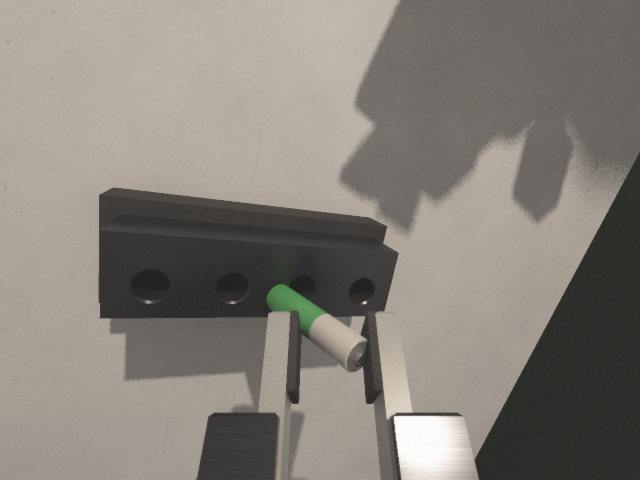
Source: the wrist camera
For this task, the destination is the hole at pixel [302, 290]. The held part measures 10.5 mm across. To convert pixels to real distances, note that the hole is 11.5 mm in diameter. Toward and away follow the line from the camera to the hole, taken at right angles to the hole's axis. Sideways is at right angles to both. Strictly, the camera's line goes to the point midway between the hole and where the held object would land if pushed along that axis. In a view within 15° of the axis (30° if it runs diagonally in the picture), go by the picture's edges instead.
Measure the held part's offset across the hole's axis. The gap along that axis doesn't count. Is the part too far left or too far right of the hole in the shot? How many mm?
Left, 10 mm
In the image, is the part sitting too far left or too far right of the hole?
Left
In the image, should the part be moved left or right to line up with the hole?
Right
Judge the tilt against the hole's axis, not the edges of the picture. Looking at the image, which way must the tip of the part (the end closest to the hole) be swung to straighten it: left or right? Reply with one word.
right
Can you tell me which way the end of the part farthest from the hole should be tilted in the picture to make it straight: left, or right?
Left
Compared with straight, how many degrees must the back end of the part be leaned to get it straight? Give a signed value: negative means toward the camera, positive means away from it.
-9°
